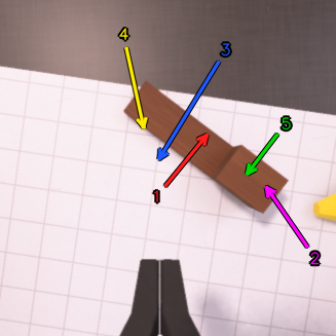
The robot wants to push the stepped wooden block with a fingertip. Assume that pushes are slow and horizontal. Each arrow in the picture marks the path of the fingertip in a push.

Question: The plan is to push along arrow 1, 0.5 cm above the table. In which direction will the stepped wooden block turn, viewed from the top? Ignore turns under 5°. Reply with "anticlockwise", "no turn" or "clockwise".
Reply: clockwise
